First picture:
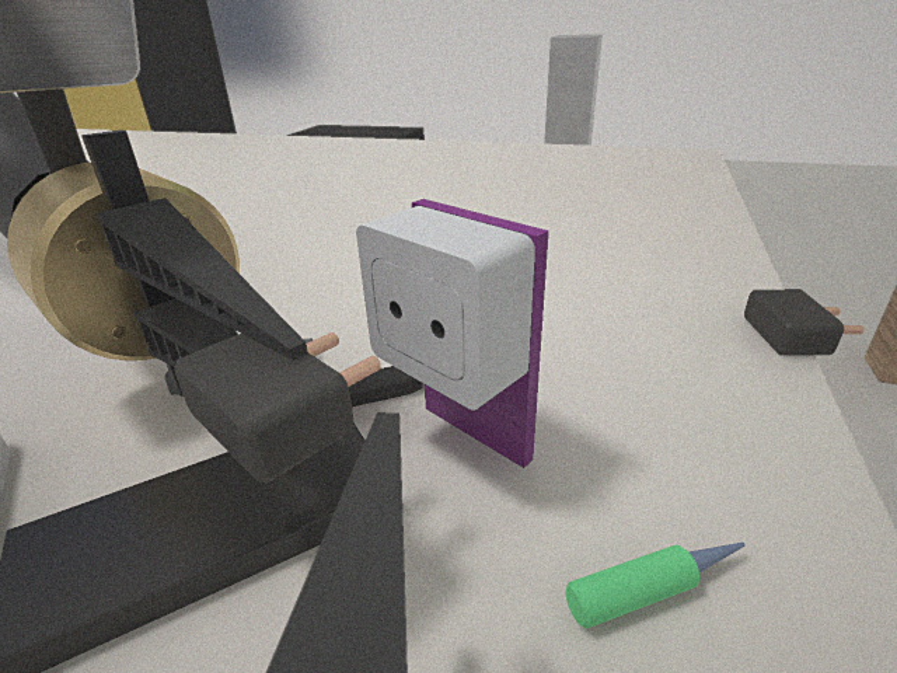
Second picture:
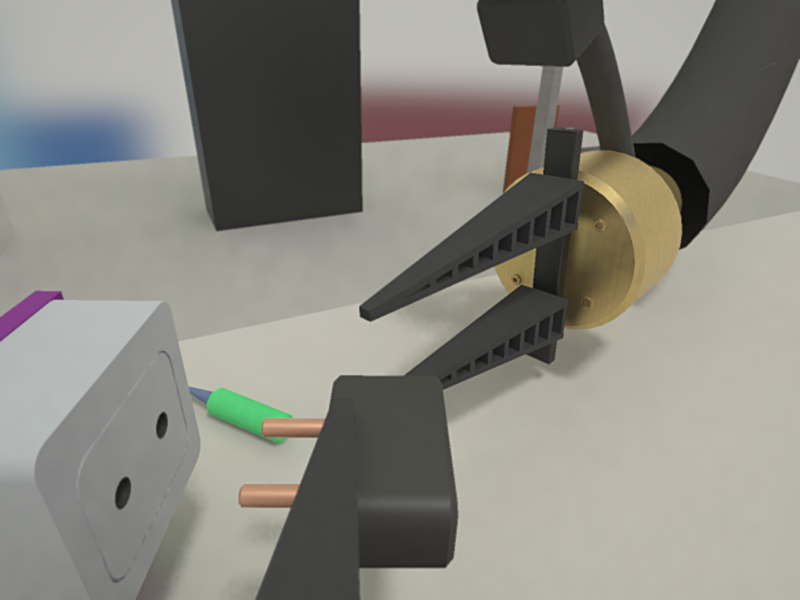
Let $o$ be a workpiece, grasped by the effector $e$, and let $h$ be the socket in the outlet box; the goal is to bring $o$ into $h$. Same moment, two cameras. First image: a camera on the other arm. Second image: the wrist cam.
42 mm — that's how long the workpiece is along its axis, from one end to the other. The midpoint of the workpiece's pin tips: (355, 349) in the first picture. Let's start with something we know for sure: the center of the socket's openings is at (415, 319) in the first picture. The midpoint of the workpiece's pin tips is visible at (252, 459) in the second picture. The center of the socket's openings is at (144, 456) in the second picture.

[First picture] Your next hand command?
It's lined up and straight, so push it straight in.
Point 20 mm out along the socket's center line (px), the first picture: (364, 345)
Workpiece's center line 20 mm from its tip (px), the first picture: (293, 380)
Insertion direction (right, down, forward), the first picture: [0.69, -0.39, 0.61]
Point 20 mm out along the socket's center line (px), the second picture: (238, 456)
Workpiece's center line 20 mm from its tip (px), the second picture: (346, 459)
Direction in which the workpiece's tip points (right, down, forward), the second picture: [-1.00, -0.01, -0.02]
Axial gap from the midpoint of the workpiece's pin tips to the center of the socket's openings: 23.1 mm
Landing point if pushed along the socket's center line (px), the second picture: (143, 458)
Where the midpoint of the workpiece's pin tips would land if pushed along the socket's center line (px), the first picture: (415, 319)
